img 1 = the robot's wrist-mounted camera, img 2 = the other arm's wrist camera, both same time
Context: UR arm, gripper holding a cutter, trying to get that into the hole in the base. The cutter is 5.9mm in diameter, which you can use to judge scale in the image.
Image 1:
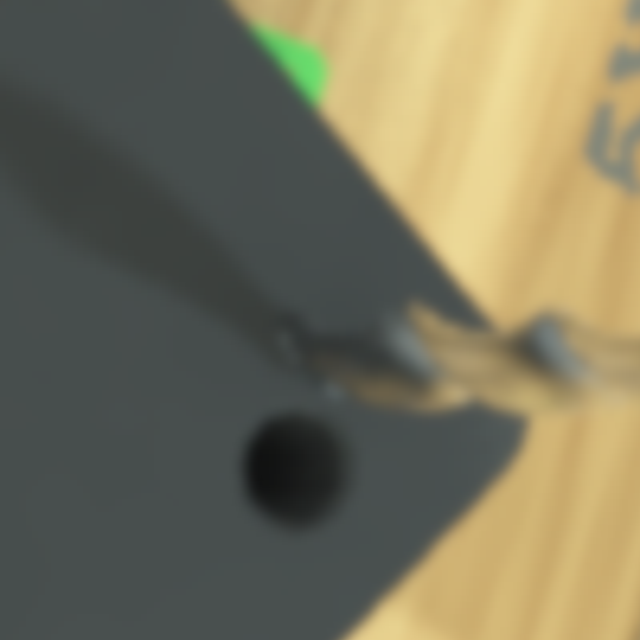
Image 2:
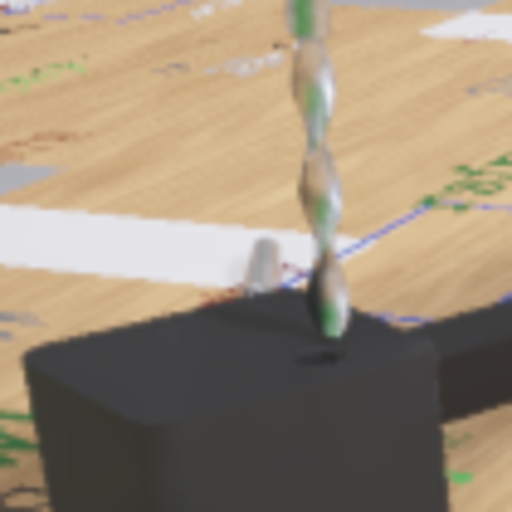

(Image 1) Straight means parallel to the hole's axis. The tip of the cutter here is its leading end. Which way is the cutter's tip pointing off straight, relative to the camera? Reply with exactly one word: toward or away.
toward
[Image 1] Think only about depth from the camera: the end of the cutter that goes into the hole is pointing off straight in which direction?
Toward the camera
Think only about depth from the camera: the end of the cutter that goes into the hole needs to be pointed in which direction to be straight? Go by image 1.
Away from the camera
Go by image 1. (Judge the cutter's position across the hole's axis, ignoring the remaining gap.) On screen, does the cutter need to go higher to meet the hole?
No
